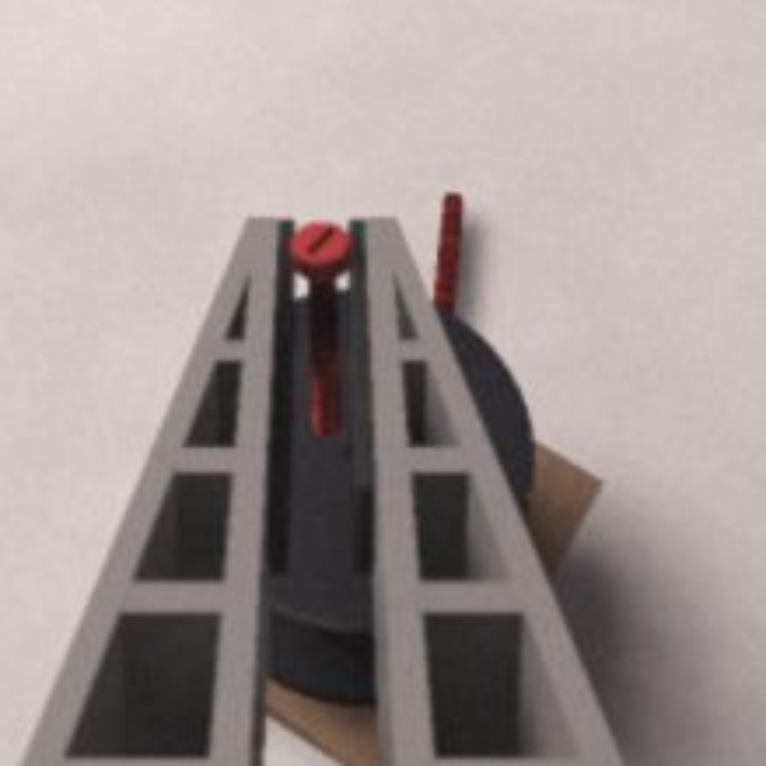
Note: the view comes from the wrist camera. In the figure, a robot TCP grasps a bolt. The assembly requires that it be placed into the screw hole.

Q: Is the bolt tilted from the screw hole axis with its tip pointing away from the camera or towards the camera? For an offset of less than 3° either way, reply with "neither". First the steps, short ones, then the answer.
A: If it were straight, the bolt would be seen about 31° from end-on
It's seen about 39° from end-on
Its tail end leans 39 - 31 = 8° away from the camera, so its tip points towards the camera
So: towards
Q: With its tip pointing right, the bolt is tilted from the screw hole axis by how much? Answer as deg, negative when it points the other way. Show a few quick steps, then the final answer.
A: Tip at (327, 426)
20 mm back along its center line: (322, 284)
If it were straight, that would be at (326, 310)
The difference has a component of 3.4 px left
At about 10.36 px/mm, that's 3.4 / 10.36 = 0.3 mm
Its tail end leans asin(0.3 / 20) = 1° that way, so its tip points right
So: 1
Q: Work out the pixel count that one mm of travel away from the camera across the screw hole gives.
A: 9.0
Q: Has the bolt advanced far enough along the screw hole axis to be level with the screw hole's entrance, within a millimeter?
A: no
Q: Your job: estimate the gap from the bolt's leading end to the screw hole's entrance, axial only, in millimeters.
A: 5.9
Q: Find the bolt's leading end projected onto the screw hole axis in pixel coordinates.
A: (361, 422)
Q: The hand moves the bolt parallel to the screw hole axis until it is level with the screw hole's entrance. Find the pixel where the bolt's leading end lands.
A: (328, 457)
